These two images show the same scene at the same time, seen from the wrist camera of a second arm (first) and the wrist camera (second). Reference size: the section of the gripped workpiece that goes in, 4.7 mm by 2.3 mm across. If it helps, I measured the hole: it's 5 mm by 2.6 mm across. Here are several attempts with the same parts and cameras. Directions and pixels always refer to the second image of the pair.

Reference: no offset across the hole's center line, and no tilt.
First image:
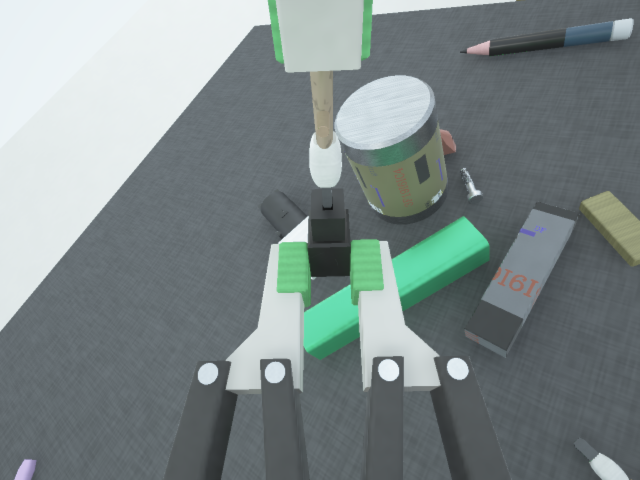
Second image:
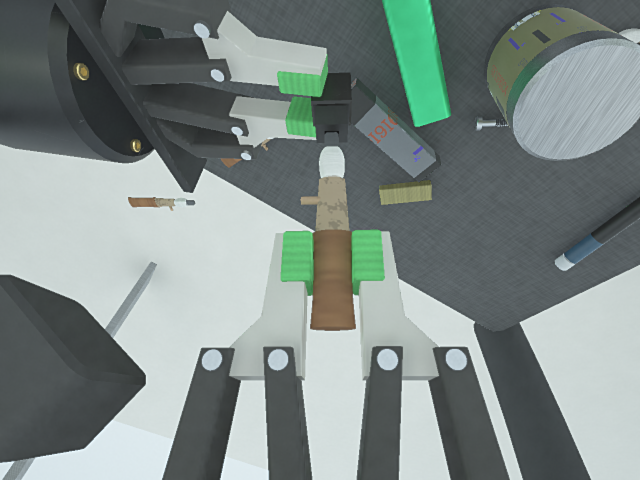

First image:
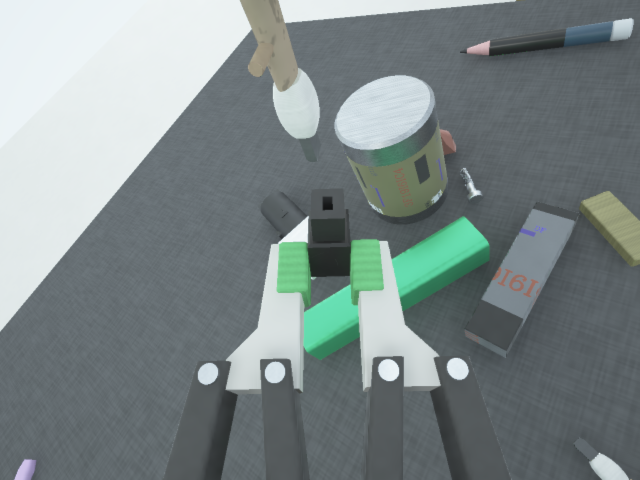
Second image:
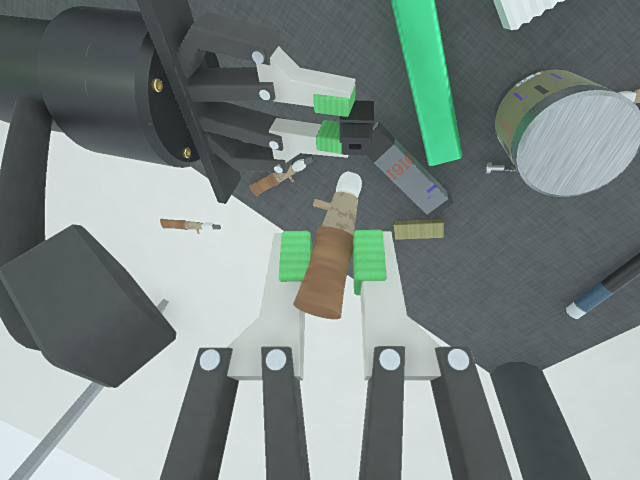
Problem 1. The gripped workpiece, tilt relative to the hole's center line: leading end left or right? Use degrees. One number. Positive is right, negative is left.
5.8
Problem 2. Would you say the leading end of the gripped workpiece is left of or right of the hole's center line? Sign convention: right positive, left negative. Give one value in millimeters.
0
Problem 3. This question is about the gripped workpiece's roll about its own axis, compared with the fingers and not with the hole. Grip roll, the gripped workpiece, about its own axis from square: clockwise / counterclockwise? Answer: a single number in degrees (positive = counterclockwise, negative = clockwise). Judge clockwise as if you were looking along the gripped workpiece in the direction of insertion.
-14.3
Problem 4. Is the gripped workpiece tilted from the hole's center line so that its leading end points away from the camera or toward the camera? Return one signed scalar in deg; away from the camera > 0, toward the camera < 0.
11.5
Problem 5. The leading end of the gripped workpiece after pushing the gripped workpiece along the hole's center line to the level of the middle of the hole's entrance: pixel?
(355, 142)
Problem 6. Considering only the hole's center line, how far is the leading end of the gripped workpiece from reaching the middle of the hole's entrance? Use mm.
15 mm

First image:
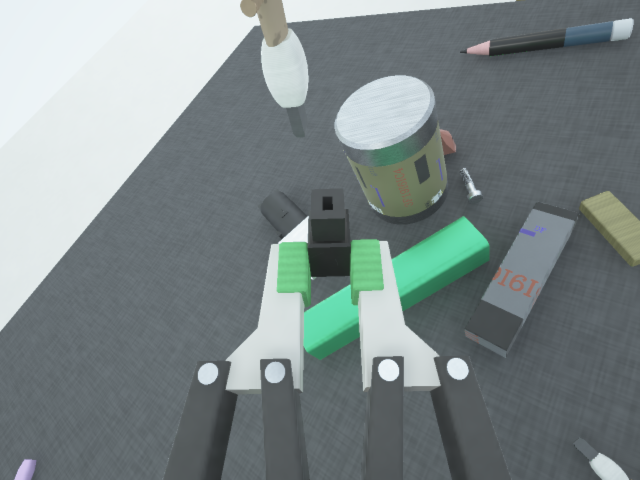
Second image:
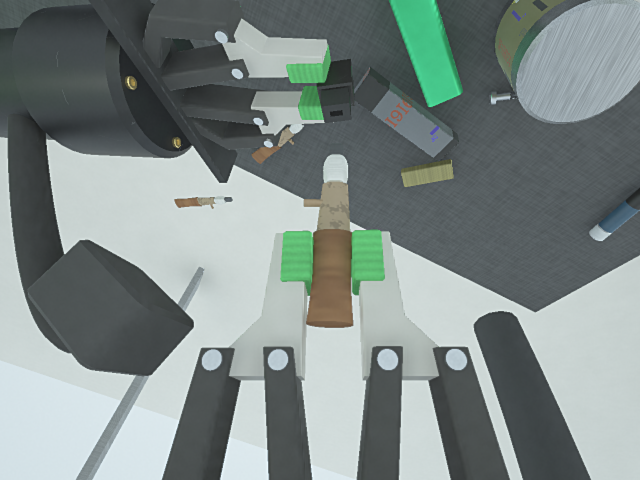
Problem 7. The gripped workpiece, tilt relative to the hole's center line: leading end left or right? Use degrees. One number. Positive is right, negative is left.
2.1
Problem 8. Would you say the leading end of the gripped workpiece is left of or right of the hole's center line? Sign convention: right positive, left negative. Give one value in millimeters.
0
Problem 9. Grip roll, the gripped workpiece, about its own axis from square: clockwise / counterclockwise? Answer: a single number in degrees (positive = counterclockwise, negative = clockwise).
-0.1
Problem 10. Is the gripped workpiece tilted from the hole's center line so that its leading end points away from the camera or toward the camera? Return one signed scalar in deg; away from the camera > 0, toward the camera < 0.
7.2
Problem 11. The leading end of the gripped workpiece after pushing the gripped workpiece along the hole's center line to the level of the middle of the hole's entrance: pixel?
(336, 103)
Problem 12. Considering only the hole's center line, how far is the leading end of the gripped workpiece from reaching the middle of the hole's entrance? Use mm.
21 mm

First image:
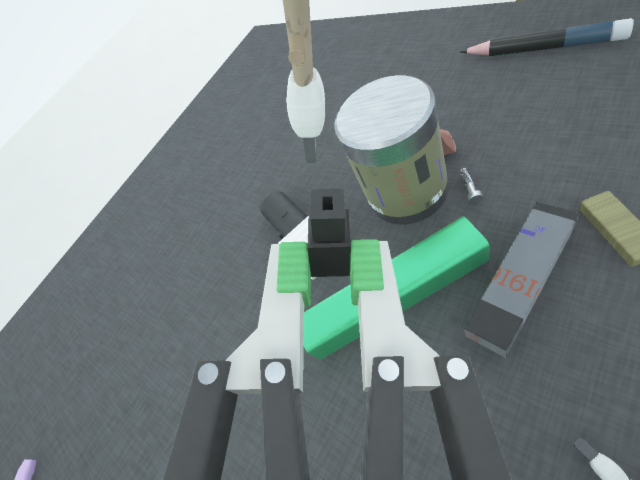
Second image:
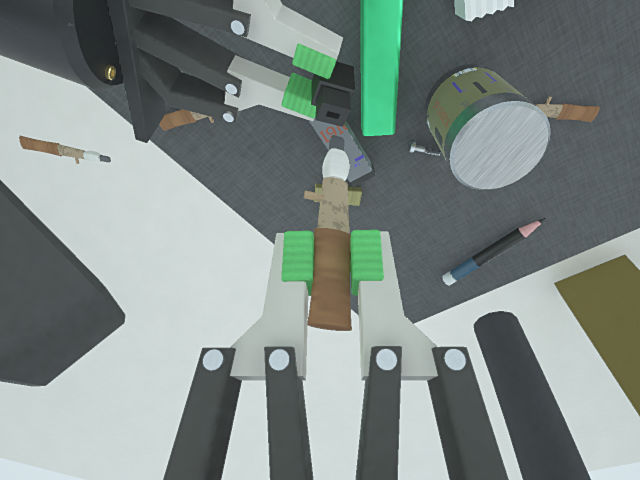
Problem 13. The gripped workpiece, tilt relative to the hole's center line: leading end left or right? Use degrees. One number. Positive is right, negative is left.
2.5
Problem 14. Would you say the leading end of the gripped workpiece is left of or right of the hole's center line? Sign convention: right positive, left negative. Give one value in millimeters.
1
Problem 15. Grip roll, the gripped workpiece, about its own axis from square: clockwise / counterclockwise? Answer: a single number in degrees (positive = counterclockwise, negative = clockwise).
-20.2
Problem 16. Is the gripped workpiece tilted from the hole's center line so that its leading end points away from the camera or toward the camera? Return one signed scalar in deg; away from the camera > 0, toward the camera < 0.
1.4
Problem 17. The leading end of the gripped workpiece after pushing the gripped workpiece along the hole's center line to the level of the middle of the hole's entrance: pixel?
(336, 108)
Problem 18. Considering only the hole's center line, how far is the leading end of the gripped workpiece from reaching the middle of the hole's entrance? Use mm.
14 mm
